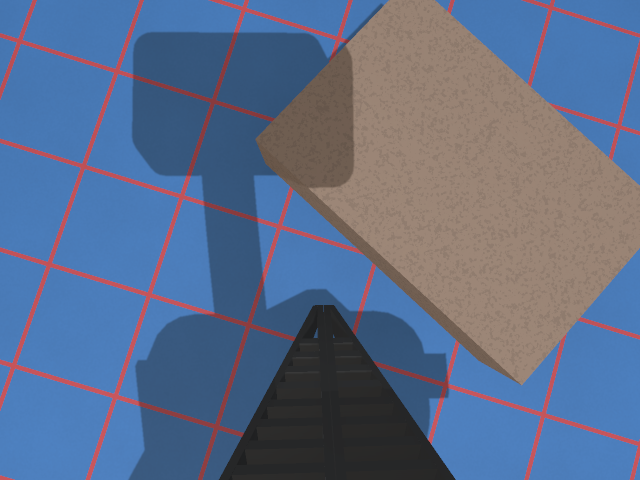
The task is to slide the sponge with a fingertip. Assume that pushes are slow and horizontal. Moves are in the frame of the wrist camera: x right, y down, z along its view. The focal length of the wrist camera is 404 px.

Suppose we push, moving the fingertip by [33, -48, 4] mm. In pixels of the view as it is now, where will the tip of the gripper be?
[433, 153]

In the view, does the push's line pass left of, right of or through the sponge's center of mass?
Left of it

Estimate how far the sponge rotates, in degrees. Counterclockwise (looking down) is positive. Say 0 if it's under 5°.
-16

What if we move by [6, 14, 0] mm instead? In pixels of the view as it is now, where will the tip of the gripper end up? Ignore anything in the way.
[345, 363]

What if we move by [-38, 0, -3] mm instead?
[188, 316]

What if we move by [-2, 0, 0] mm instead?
[316, 314]
